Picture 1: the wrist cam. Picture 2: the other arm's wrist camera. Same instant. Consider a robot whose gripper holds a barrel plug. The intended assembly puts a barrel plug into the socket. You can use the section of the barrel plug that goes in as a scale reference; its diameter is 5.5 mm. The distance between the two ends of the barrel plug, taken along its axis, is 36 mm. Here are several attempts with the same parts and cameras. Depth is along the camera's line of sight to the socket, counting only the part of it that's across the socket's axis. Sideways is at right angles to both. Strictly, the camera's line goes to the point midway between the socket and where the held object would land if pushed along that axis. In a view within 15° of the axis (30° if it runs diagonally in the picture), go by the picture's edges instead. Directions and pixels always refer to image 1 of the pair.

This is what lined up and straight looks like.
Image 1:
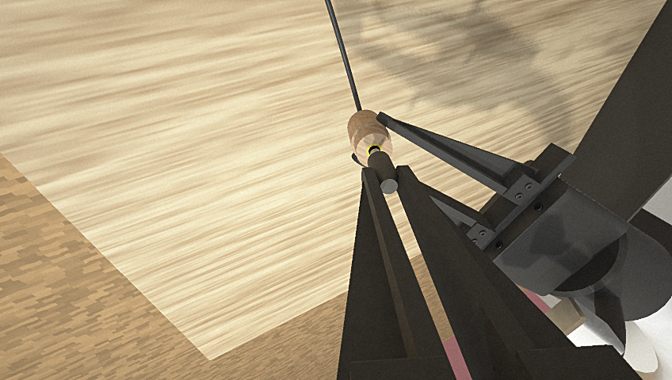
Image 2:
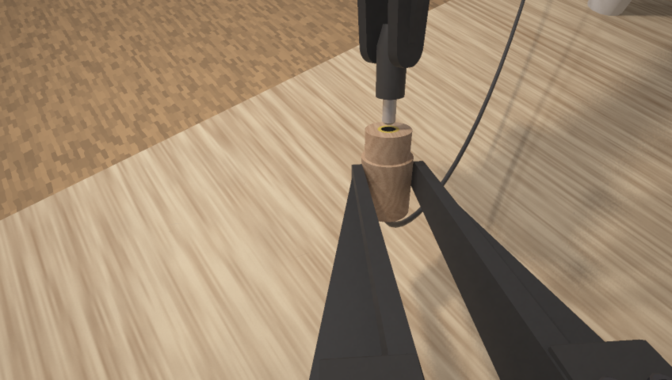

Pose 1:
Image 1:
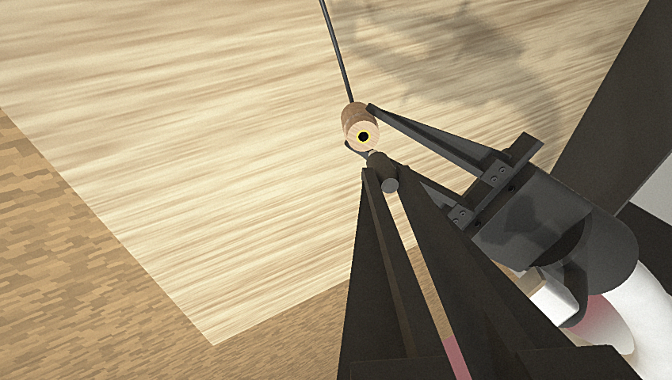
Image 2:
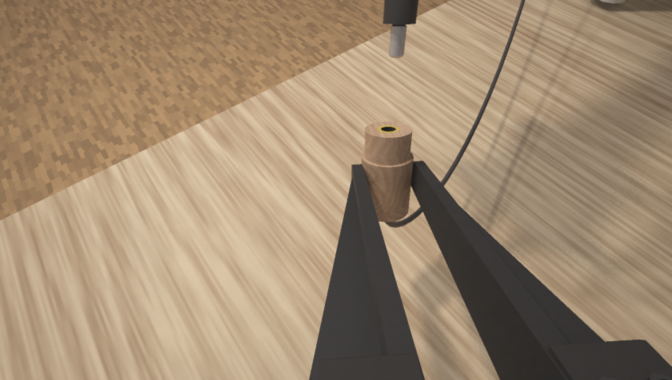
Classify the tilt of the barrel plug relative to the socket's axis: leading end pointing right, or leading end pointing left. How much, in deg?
left, 2.6°
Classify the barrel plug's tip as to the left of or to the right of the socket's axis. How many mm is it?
right, 1.7 mm
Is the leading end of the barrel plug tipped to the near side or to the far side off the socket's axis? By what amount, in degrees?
far side, 0.6°
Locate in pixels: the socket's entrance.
(363, 136)

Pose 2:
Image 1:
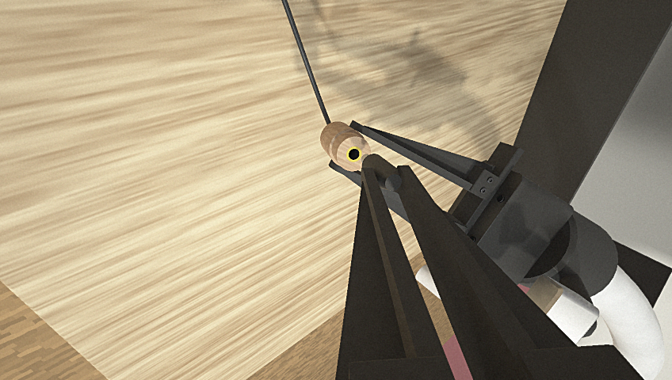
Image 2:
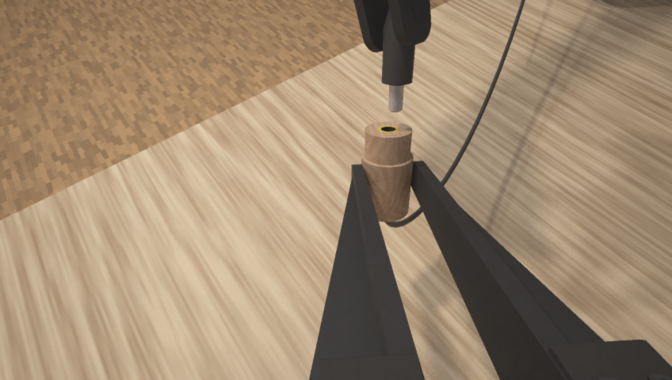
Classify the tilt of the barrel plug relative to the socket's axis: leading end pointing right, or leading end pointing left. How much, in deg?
0.0°
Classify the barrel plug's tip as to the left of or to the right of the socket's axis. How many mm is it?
right, 3.8 mm
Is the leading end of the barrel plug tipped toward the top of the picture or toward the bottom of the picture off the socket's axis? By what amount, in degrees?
0.0°
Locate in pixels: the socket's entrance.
(354, 154)
